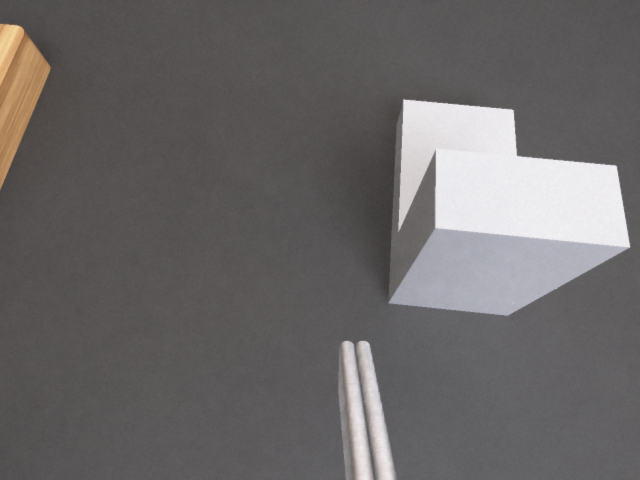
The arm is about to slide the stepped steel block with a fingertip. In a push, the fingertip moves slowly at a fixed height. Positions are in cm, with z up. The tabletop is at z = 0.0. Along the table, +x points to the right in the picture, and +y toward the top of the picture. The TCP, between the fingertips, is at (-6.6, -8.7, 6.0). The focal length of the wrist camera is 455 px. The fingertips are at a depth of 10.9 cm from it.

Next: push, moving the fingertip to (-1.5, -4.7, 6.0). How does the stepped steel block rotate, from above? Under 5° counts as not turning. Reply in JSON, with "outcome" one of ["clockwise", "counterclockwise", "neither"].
{"outcome": "counterclockwise"}
